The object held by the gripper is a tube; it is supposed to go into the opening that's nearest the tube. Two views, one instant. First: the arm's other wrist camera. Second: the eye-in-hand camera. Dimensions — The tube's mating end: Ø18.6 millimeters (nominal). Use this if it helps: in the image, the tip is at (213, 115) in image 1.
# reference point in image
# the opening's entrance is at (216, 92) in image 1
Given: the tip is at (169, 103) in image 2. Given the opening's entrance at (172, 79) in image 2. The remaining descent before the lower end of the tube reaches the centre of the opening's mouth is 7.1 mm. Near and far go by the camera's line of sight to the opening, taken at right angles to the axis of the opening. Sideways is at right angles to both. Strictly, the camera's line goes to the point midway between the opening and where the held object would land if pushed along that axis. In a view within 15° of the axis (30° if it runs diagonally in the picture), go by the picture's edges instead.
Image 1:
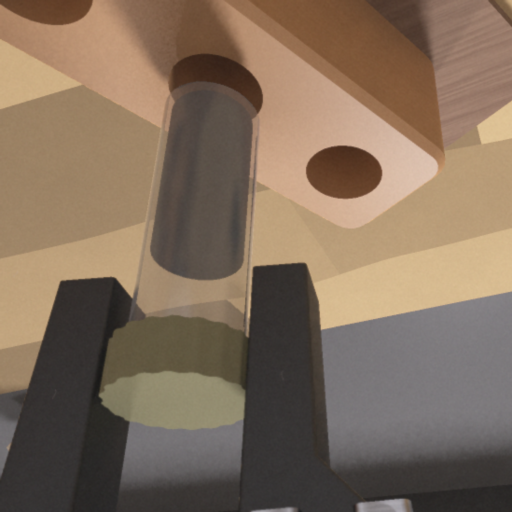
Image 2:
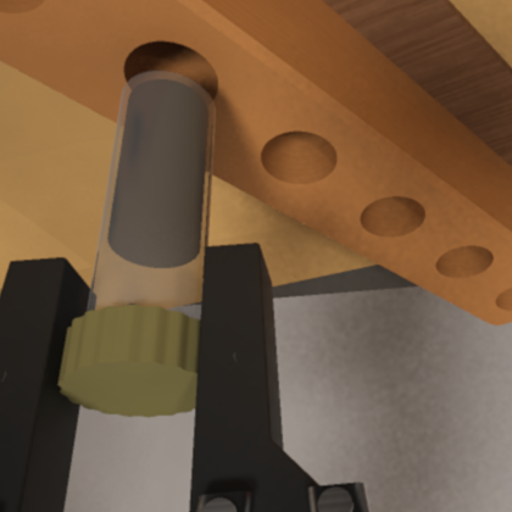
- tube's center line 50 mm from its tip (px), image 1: (190, 324)
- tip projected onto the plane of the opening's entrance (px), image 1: (216, 91)
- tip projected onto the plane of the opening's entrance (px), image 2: (172, 80)
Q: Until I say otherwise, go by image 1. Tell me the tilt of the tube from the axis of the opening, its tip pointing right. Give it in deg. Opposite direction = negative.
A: -0.1
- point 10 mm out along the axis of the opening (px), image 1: (212, 126)
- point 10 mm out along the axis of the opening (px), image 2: (168, 113)
